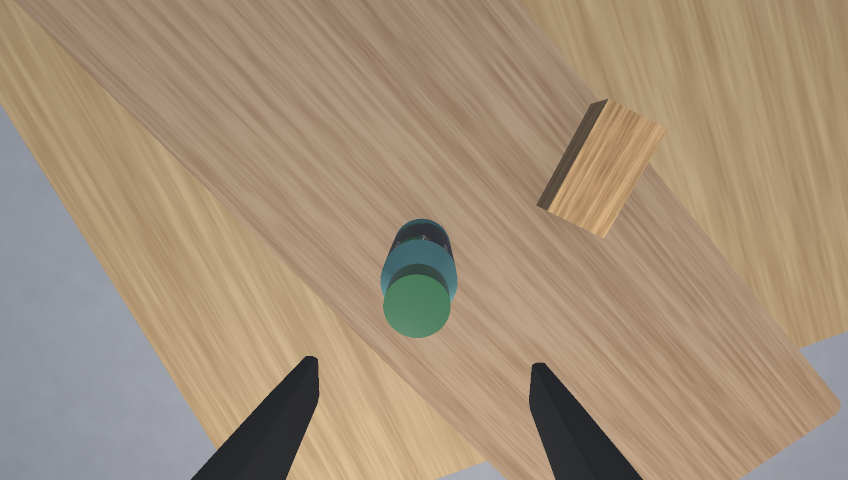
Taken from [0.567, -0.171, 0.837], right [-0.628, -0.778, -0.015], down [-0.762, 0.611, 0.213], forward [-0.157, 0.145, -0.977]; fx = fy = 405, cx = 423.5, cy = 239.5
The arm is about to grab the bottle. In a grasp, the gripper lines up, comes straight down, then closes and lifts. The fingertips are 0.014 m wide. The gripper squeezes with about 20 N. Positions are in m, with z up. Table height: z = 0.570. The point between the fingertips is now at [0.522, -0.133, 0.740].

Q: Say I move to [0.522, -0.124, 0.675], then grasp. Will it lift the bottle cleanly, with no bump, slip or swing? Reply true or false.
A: true

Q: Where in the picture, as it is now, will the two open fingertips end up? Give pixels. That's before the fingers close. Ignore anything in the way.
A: [344, 307] and [476, 310]

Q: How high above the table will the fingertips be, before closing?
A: 0.105 m
